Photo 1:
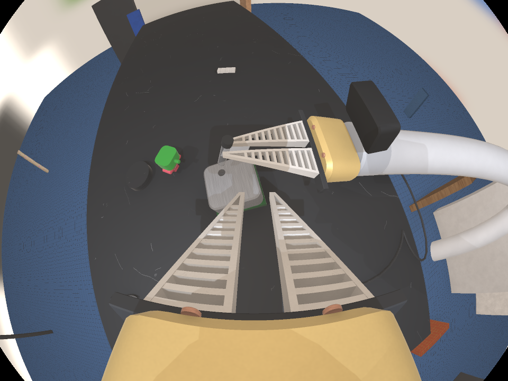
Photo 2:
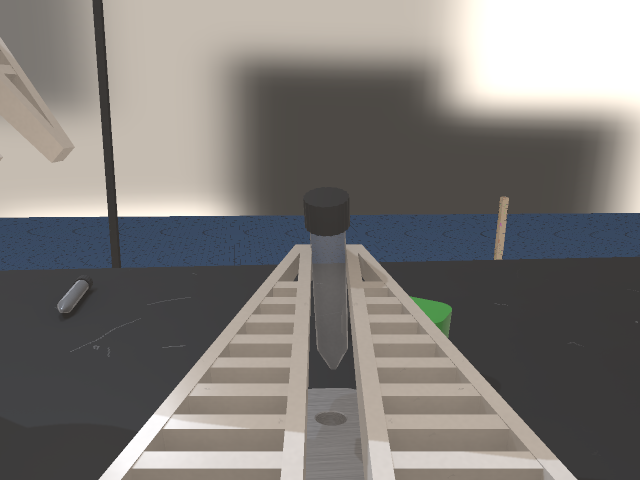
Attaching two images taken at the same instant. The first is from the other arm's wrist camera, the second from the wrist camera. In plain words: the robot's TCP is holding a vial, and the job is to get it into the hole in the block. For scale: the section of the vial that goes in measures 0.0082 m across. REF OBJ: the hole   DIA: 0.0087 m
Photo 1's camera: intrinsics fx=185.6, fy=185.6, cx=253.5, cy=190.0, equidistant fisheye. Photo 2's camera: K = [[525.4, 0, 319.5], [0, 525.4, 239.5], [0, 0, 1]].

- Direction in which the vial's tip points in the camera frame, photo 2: [0.04, 0.86, 0.51]
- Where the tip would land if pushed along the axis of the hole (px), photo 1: [225, 171]
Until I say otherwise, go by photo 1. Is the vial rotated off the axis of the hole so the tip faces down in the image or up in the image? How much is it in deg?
0°
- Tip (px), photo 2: [333, 366]
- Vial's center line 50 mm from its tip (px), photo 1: [227, 140]
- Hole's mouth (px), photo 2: [331, 417]
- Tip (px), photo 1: [220, 165]
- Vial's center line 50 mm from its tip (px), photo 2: [326, 199]
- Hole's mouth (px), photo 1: [221, 172]
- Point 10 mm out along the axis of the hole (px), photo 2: [331, 383]
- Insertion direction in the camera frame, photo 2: [-0.01, 0.99, 0.11]
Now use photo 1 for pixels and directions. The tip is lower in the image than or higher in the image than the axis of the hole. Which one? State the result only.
Higher
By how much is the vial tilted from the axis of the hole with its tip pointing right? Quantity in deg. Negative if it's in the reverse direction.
-24
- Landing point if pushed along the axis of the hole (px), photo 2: [332, 425]
